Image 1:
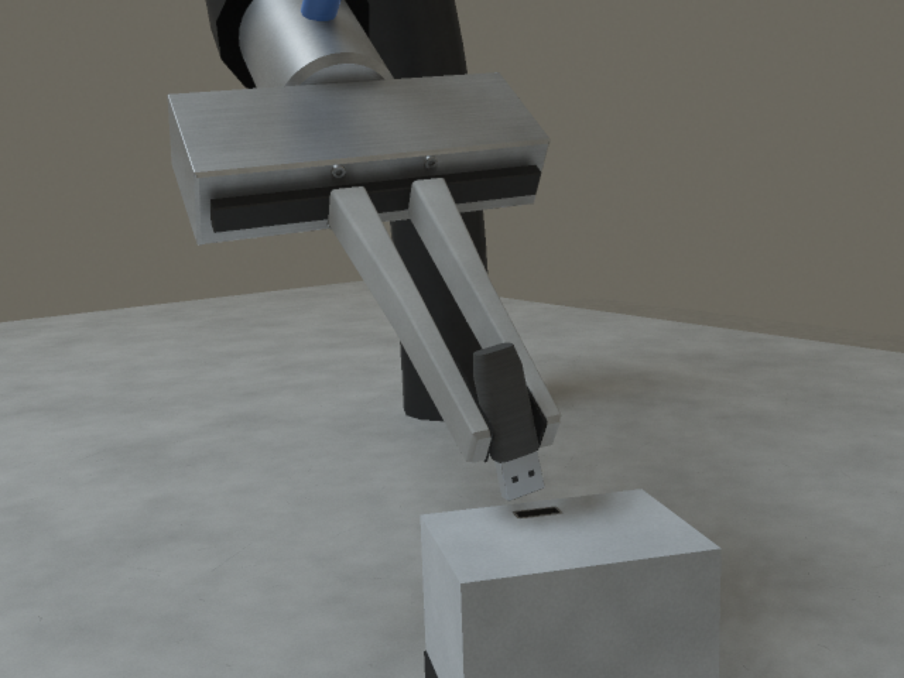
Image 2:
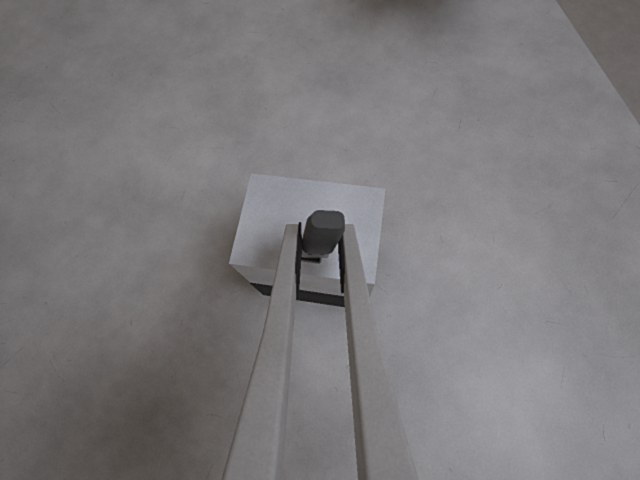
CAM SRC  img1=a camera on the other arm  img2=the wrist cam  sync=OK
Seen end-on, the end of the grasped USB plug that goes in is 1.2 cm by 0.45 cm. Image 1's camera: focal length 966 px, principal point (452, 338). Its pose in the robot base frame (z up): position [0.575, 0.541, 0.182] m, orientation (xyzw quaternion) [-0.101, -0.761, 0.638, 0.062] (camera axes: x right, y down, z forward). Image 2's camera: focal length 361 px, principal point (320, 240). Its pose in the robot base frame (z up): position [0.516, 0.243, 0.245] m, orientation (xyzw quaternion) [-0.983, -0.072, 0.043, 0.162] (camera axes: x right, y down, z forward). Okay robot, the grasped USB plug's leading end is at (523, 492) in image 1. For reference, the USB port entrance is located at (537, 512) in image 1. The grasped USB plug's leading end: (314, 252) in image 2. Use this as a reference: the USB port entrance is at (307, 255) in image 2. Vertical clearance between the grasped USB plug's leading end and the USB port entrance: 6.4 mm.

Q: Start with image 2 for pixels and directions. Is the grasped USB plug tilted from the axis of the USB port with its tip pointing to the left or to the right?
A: left
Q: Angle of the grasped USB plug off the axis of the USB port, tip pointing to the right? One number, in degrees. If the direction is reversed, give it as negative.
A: -9
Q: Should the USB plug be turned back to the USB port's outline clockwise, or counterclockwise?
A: clockwise
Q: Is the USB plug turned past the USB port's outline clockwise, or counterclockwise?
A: counterclockwise
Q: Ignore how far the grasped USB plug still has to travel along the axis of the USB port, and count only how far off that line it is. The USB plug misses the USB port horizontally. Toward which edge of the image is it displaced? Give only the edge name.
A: right
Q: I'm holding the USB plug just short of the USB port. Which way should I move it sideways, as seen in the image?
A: Left.
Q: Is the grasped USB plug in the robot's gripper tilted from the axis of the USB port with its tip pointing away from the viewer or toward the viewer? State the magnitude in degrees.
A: 4° away
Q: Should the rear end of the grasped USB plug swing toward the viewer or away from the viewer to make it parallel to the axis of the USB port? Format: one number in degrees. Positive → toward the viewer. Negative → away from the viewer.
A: -4
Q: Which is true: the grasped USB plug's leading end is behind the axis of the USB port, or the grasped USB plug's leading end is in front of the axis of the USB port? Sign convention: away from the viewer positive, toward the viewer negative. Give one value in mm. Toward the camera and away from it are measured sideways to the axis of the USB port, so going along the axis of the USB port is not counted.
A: -2
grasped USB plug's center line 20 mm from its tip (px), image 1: (509, 427)
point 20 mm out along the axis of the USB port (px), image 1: (536, 445)
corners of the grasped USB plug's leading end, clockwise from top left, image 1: (501, 497), (538, 483), (545, 488), (508, 501)
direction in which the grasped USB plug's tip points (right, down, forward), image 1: [0.21, 0.95, 0.22]
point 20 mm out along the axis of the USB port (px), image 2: (302, 242)
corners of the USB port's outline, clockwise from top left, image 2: (295, 249), (321, 252), (319, 262), (293, 258)
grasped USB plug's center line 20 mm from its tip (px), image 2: (320, 239)
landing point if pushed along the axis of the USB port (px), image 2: (315, 256)
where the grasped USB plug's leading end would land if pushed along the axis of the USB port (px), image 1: (524, 514)
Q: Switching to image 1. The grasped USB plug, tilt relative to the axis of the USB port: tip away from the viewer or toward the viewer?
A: away
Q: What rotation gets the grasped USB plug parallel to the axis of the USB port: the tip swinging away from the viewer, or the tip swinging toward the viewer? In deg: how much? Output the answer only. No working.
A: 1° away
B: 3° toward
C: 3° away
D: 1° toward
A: B
